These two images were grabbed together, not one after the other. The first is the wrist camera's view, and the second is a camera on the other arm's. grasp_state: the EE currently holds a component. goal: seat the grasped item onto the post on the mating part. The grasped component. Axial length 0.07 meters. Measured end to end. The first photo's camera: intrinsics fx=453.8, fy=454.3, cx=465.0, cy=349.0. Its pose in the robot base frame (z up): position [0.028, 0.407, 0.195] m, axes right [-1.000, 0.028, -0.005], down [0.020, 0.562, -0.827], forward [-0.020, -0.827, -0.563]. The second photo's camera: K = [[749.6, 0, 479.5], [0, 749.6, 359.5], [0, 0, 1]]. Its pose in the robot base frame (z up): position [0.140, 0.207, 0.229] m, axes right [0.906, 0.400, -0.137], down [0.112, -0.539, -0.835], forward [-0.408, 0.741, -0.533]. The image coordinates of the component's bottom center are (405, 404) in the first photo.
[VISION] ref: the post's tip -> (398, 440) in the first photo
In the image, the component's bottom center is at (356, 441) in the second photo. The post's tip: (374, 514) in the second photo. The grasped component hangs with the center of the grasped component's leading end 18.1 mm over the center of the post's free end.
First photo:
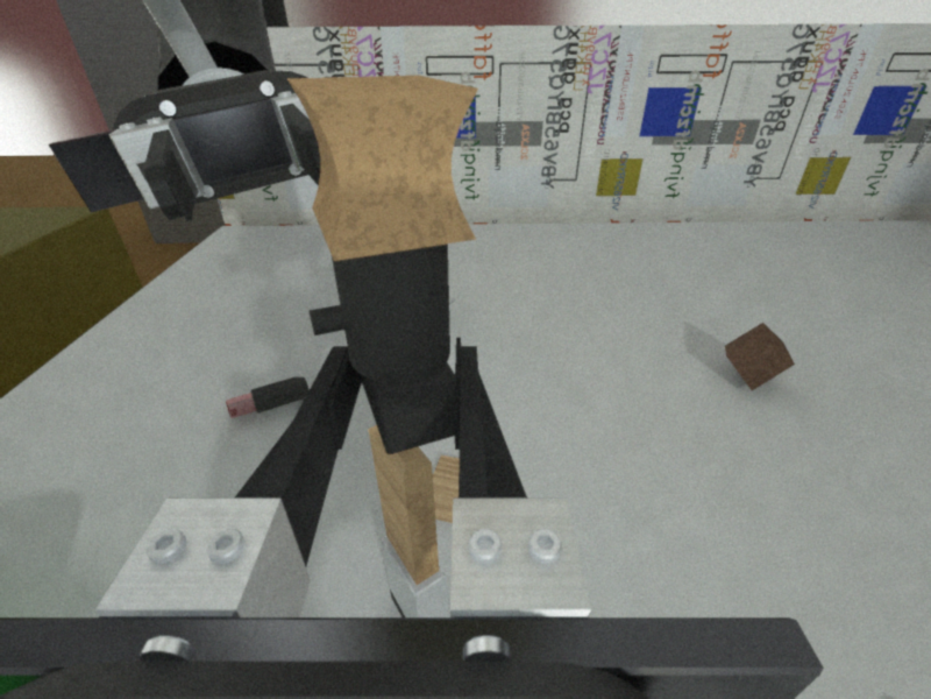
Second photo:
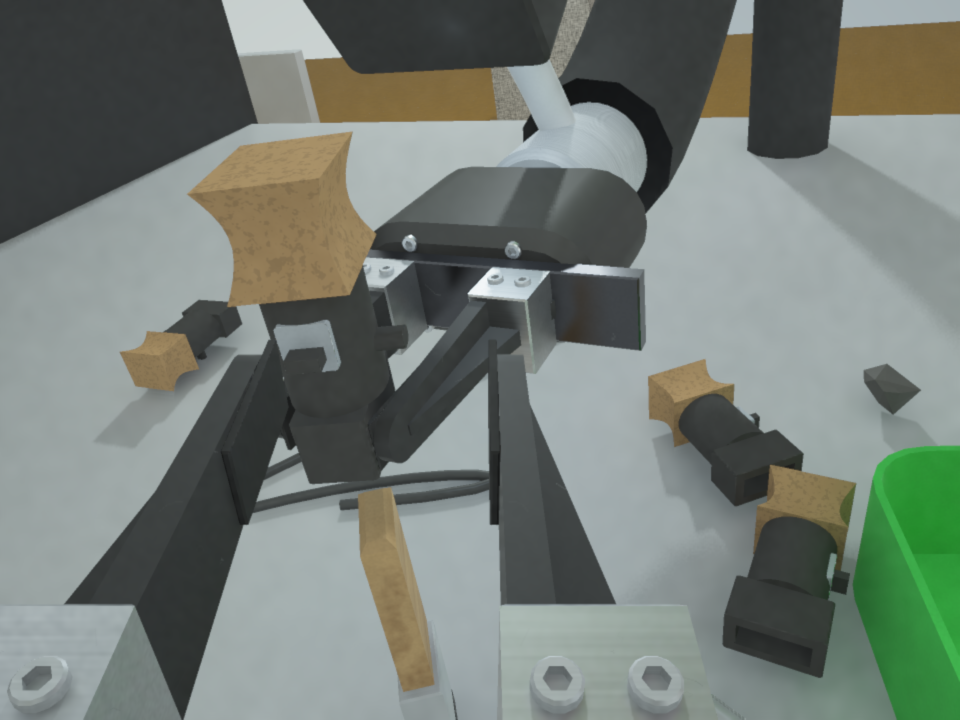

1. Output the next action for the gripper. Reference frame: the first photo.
Roll the component 12° anticlockwise, as seen from its back end. Shift the component 3.0 mm to the left and 6.2 mm away from the viewer. Then guide it straight on.

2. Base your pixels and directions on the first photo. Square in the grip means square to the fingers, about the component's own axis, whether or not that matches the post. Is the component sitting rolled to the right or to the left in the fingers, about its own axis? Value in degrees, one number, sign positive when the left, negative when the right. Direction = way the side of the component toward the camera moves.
-22
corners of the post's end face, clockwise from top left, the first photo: (376, 425), (391, 418), (421, 456), (405, 464)
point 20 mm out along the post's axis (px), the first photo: (391, 384)
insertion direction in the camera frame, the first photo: [0.01, 0.83, 0.56]
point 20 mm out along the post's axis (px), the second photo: (356, 452)
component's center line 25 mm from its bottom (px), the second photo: (331, 354)
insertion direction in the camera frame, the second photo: [0.14, 0.83, 0.53]
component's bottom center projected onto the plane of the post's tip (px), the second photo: (372, 496)
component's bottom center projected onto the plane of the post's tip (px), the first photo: (410, 454)

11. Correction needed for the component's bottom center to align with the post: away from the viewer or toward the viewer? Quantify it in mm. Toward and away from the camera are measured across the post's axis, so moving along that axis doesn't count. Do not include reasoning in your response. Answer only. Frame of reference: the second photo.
6.9 mm toward

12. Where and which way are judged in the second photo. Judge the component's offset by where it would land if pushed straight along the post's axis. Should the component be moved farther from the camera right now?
No
